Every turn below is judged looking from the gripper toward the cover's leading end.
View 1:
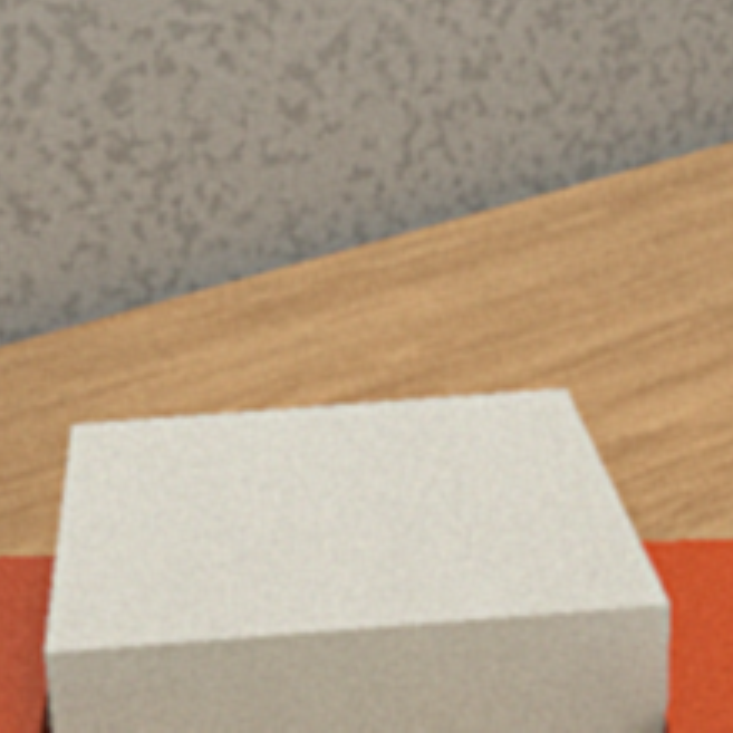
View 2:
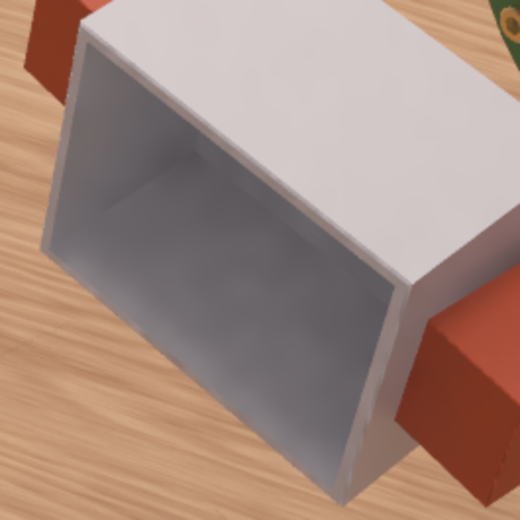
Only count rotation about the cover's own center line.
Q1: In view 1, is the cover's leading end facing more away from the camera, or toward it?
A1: away
